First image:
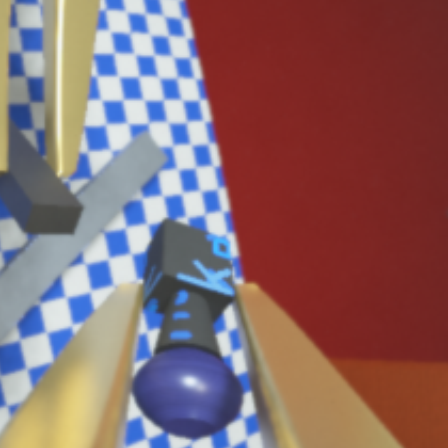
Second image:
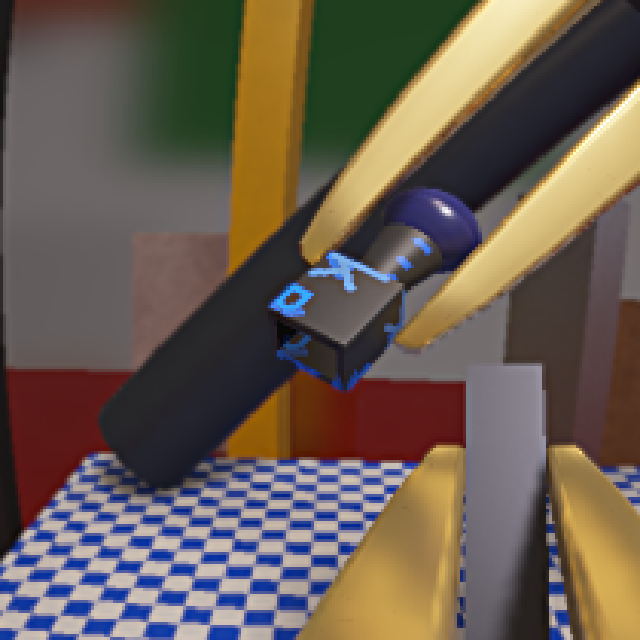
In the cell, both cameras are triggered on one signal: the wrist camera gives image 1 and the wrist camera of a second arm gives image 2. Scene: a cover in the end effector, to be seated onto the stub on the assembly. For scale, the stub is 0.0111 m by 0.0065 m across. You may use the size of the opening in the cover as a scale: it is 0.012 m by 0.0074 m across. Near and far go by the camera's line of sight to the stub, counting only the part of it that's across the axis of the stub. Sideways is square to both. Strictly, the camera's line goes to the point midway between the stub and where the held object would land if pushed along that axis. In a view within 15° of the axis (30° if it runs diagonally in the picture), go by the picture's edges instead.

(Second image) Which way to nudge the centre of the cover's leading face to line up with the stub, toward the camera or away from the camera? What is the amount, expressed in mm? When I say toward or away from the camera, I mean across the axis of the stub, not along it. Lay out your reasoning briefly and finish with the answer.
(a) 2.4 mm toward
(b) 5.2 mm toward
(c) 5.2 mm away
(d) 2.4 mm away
The second image: leading end at (306, 350), stub at (504, 374)
The first image: leading end at (187, 244), stub at (54, 220)
Let g be the gap along the axis, d the offset away from the second image's camera, and s the offset to the right in the second image
s ≈ -31.0 mm
In the second image it looks 4.2 mm out along the axis: 0.89 g - 0.46 d - 0.07 s = 4.2
In the first image it looks 21.5 mm out along the axis: 0.67 g + 0.57 d - 0.49 s = 21.5
Solving: g = 5.0 mm, d = 5.2 mm
Answer: b

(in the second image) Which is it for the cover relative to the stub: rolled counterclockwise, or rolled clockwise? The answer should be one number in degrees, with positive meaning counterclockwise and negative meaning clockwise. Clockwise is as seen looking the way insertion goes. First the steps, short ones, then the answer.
Across its leading end, its midline runs from (268, 330) to (346, 372)
Matched to the stub, that would run from (268, 332) to (346, 370)
So it's rolled about 3° counterclockwise
Answer: 3

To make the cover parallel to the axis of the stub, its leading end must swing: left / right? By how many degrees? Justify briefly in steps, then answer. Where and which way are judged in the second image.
Leading end at (306, 350)
30 mm back along its center line: (408, 251)
If it were straight, that would be at (326, 205)
The difference has a component of 84.8 px right
At about 5.51 px/mm, that's 84.8 / 5.51 = 15.4 mm
Its tail end leans asin(15.4 / 30) = 31° that way, so its leading end points left
Answer: 31° right

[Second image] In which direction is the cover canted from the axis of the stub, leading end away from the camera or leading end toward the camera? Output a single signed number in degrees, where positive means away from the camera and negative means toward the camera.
-14

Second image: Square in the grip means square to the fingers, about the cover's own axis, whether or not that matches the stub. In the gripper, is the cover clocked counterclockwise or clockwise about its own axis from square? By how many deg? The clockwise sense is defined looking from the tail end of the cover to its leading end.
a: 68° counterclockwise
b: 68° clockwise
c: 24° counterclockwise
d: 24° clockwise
d

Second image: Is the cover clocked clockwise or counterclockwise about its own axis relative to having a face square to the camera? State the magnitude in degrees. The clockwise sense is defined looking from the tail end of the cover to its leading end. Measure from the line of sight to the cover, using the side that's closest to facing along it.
31° clockwise

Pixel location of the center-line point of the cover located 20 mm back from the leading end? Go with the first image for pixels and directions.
(187, 315)

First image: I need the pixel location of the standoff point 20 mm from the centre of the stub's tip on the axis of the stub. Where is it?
(102, 285)

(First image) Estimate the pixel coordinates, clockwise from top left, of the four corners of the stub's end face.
(32, 203), (84, 207), (73, 235), (23, 233)

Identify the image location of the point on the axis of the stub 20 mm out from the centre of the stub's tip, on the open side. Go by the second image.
(503, 266)

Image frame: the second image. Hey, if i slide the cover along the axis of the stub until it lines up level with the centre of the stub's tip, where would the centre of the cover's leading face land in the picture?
(303, 379)

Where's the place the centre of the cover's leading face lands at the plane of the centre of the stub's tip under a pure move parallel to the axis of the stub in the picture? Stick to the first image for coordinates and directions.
(174, 231)

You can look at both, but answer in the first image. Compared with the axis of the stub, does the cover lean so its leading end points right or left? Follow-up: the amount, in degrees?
30° right

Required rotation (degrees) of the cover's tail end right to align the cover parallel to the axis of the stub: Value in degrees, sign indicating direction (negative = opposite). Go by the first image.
30

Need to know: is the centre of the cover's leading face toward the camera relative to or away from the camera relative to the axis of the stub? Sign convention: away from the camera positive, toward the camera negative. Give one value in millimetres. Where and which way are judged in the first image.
26.5

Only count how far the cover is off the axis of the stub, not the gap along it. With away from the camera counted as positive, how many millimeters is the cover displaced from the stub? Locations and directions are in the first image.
26.5 mm

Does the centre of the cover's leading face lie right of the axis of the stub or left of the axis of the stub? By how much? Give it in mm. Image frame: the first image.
16.9 mm right

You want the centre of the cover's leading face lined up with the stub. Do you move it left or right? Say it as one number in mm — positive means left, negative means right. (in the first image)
16.9
